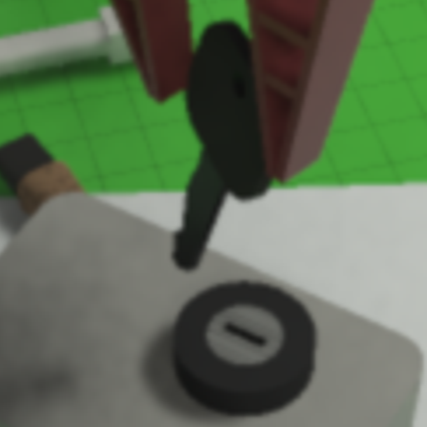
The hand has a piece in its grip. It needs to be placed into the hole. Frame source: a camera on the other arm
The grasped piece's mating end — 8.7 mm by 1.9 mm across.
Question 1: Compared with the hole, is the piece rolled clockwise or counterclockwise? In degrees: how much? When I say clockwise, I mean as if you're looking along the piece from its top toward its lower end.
clockwise, 30°

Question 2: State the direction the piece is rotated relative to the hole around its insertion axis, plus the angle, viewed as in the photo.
clockwise, 30°

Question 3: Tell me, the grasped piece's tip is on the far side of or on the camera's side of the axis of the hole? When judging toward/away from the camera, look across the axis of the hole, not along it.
far side

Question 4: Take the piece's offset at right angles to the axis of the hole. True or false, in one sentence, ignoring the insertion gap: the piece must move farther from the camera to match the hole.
False, it must not move farther from the camera.

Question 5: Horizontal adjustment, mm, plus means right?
12.7 mm

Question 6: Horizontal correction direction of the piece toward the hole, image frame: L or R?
R

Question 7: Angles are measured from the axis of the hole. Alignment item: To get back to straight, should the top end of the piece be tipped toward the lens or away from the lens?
The top end should be tipped 8° away from the lens.

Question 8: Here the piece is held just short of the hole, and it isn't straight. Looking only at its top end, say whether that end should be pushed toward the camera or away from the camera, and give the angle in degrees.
Away from the camera, 8°

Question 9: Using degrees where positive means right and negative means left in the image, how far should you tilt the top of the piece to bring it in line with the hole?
-13°

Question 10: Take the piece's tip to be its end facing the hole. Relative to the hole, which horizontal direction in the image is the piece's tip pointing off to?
Left
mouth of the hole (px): (244, 334)
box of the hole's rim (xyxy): [221, 321, 268, 348]
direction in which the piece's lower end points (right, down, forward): [-0.26, 0.39, 0.88]
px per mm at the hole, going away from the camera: 4.0
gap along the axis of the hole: 18.1 mm
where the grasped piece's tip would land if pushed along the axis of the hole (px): (179, 324)
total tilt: 16°
